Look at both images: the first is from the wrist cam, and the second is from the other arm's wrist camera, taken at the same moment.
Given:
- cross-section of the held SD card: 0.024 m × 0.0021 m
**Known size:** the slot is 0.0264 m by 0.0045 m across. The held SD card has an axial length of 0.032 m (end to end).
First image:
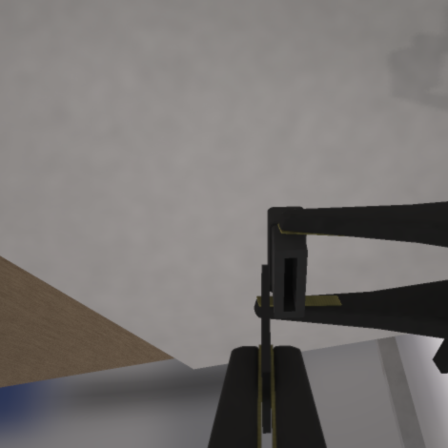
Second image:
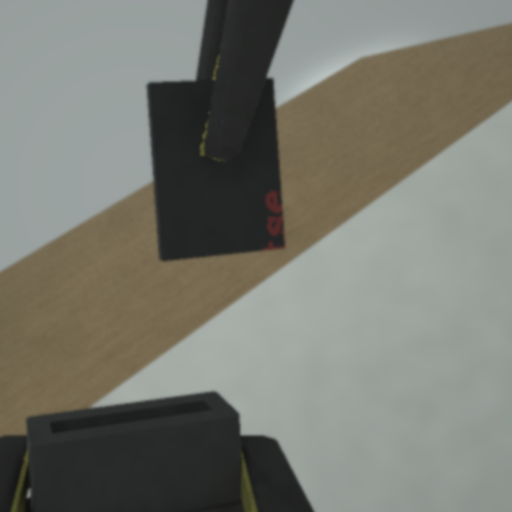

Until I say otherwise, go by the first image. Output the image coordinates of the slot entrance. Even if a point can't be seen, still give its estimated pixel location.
(290, 285)
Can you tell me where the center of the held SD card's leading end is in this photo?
(265, 294)
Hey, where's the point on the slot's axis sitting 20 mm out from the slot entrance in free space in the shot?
(295, 332)
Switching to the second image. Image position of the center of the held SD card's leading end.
(223, 254)
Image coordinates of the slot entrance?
(131, 416)
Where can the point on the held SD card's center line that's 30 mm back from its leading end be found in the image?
(211, 91)
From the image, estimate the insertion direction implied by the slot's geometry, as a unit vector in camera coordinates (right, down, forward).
[0.05, 1.00, 0.04]
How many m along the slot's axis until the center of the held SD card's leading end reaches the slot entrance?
0.023 m
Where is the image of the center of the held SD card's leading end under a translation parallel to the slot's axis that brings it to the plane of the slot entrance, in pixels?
(228, 380)
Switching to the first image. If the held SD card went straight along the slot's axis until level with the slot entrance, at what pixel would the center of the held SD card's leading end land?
(262, 241)
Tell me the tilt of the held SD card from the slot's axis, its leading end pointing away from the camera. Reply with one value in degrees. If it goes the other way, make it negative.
-1
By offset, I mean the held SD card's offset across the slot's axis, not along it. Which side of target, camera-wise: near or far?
Near.
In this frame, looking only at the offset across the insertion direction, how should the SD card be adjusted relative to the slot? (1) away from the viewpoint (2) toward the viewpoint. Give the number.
1
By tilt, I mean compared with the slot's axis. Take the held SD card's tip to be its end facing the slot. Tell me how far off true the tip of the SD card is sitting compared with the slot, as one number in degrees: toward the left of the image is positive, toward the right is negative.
-2°
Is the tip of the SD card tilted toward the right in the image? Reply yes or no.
yes
